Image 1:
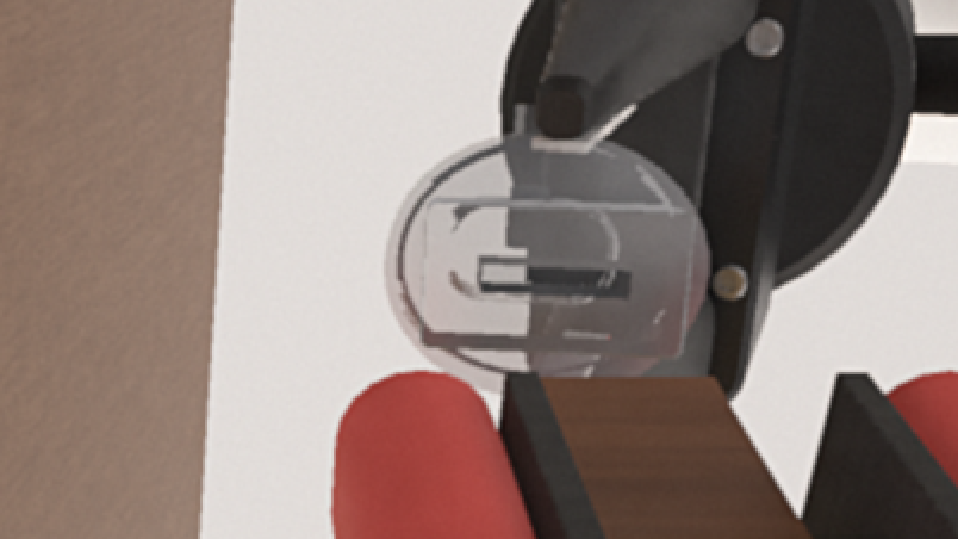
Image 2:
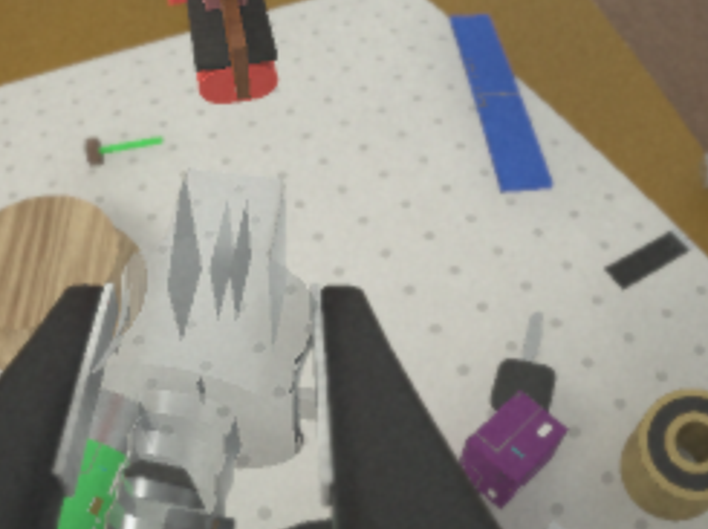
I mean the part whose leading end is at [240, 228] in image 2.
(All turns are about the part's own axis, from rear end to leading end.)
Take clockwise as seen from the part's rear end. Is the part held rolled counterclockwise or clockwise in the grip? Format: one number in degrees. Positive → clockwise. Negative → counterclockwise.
0
